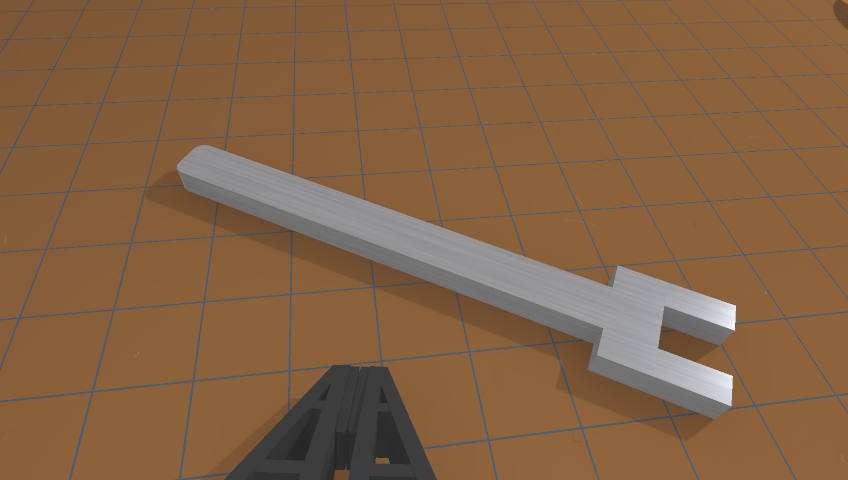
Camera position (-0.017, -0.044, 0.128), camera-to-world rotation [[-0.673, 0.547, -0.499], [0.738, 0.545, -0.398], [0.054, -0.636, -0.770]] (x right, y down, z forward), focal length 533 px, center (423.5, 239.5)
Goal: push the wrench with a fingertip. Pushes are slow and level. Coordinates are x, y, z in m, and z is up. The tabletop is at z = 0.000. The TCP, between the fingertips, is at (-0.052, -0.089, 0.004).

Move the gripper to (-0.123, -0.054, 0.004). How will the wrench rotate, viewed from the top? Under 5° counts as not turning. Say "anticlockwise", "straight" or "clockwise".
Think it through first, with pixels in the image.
The push goes from (359, 382) to (626, 291).
In the image, it goes mostly right.
The center of mass is at (452, 260).
The push's line passes below the center of mass.
Pushing right, below the center of mass, turns it counterclockwise.
Answer: anticlockwise

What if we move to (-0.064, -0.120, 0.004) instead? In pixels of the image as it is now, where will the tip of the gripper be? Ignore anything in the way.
(314, 282)
